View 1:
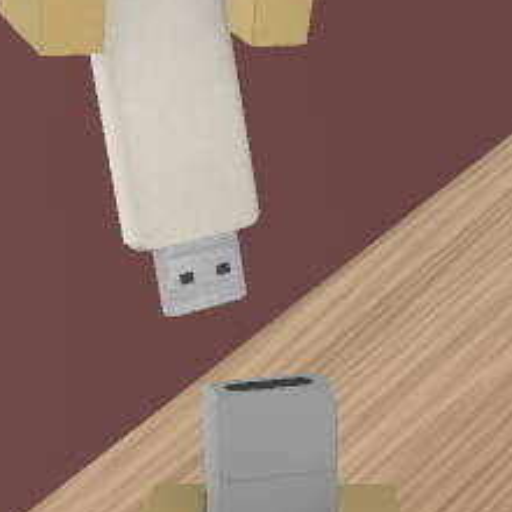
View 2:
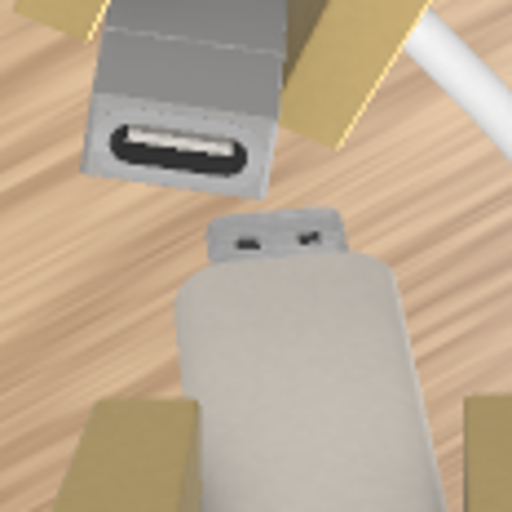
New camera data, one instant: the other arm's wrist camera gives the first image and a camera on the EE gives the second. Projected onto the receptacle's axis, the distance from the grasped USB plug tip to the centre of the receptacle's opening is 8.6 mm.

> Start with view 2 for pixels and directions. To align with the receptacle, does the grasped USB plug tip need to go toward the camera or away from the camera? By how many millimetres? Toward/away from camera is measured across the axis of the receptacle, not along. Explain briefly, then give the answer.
View 2: tip at [273, 225], receptacle at [178, 150]
View 1: tip at [205, 305], receptacle at [269, 384]
Let g be the gap along the axis, d the offset away from view 2's camera, and s the offset to the right in view 2
s ≈ 6.3 mm
In view 2 it looks 3.7 mm out along the axis: 0.54 g + 0.84 d - 0.03 s = 3.7
In view 1 it looks 7.5 mm out along the axis: 0.96 g + 0.26 d - 0.08 s = 7.5
Solving: g = 8.6 mm, d = -0.9 mm
Final answer: 0.9 mm away
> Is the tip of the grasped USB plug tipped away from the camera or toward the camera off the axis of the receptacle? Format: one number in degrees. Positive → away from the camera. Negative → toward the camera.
0
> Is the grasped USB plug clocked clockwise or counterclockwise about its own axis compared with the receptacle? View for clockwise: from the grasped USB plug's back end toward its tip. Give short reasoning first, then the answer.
Across its tip, its midline runs from [206, 231] to [341, 219]
Matched to the receptacle, that would run from [206, 221] to [340, 229]
So it's rolled about 11° counterclockwise
Final answer: counterclockwise
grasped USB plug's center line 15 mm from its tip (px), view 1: [179, 149]
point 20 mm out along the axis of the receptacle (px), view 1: [264, 179]
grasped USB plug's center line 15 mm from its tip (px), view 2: [299, 384]
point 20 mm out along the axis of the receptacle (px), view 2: [153, 344]
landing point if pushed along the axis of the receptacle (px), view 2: [279, 147]
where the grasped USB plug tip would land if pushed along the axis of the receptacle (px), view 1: [208, 394]
